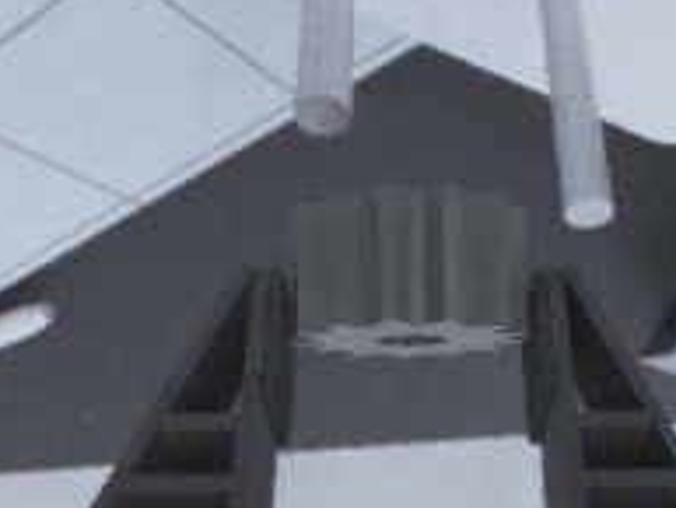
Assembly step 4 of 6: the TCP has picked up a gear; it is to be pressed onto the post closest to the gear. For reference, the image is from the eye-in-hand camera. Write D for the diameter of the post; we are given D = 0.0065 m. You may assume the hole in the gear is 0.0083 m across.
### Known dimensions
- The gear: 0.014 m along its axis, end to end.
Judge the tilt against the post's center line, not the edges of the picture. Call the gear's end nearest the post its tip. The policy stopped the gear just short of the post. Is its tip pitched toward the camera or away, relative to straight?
Its tip is pitched toward the camera.

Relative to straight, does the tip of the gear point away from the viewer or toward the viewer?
toward

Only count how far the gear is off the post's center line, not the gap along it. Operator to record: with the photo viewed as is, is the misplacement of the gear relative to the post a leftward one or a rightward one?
Rightward

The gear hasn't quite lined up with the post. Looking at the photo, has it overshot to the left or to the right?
It has overshot to the right.

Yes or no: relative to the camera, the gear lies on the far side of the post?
Yes

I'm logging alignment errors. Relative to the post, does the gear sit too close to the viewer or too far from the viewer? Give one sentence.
It sits too far from the viewer.

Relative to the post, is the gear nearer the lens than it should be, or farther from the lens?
Farther
